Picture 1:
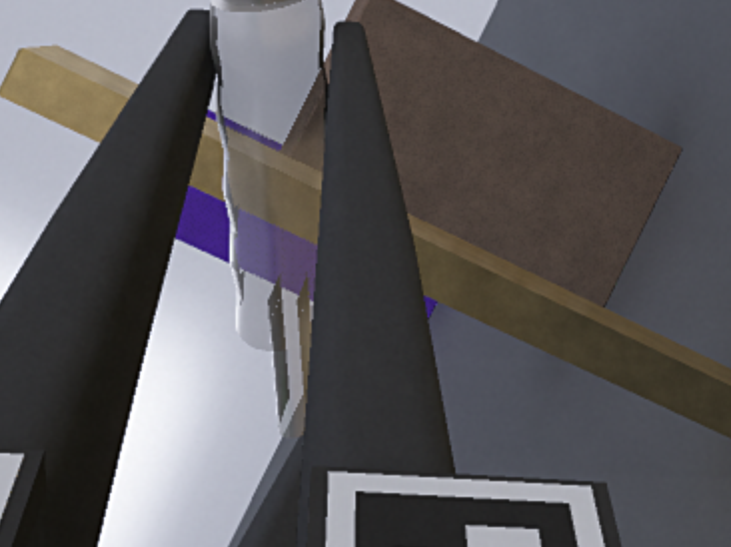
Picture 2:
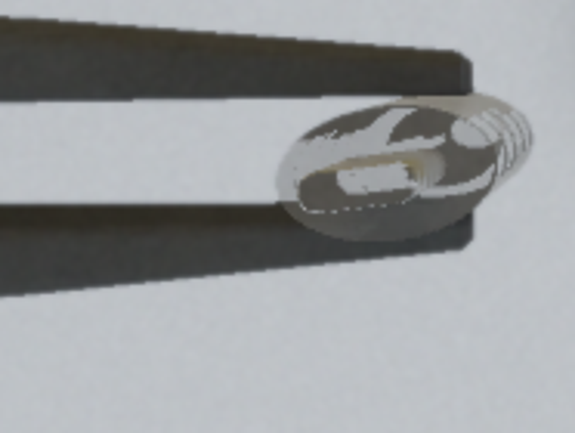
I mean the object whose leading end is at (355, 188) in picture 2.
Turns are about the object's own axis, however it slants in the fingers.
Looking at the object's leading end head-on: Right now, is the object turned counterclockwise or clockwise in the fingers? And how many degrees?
8 degrees counterclockwise

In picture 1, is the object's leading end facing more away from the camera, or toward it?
away
